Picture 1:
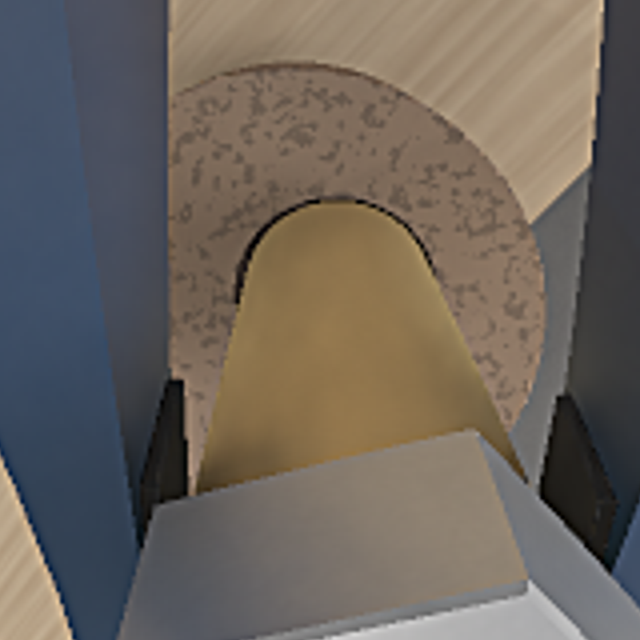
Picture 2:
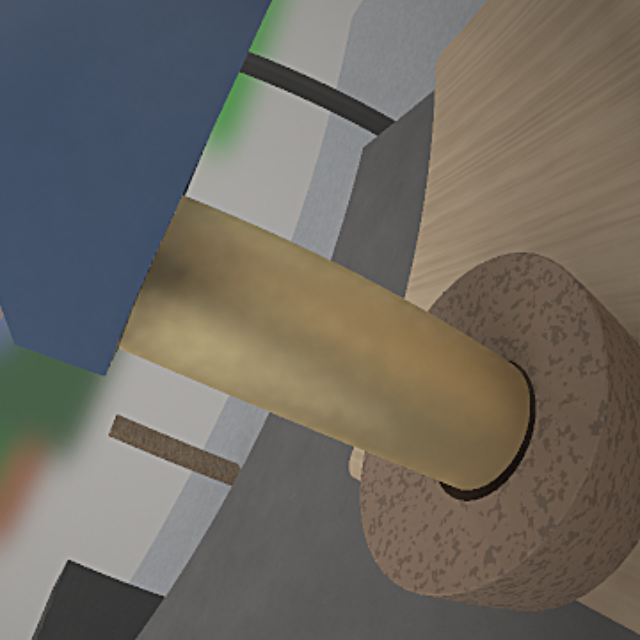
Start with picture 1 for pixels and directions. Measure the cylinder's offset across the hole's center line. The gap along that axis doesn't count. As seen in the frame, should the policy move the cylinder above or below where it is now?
Below
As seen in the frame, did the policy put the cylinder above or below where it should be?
Above
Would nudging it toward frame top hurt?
Yes
